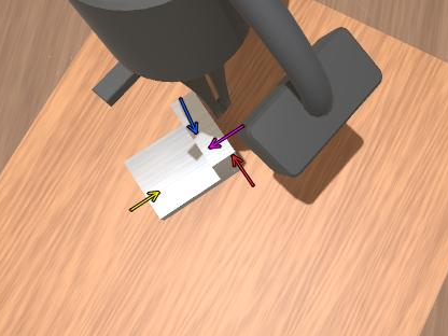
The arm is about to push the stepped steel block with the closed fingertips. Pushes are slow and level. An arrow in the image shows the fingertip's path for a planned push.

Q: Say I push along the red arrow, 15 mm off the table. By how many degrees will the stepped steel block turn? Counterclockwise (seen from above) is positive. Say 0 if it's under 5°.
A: 12
